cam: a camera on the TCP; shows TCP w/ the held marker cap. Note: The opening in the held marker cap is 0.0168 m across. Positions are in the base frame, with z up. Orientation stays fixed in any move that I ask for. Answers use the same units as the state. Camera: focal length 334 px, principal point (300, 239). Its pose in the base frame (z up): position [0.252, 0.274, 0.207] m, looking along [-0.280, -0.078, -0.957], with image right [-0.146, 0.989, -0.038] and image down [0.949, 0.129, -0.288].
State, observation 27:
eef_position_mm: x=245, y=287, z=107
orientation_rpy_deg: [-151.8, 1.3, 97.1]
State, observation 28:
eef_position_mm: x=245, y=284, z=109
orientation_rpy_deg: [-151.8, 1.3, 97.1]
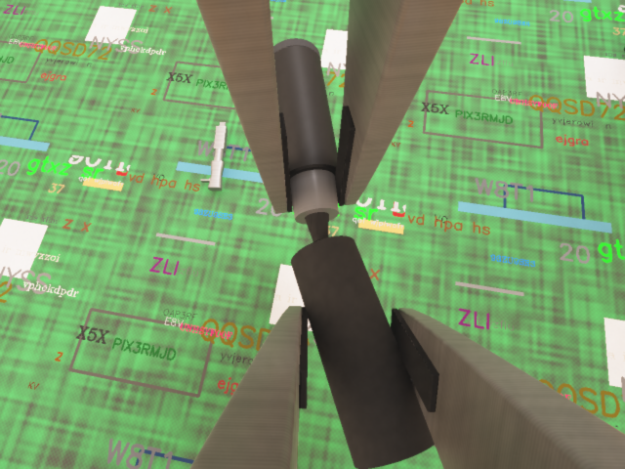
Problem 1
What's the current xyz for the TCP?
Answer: x=245, y=284, z=109
